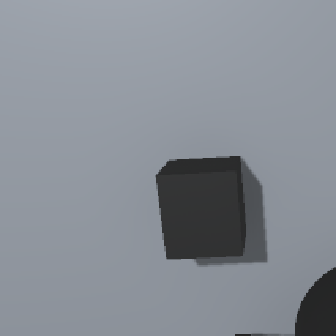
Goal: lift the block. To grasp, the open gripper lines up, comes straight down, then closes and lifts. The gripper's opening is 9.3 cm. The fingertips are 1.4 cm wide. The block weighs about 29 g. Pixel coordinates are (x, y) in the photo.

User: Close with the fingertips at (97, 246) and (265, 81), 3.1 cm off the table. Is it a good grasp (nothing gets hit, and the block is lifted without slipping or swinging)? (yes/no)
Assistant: no
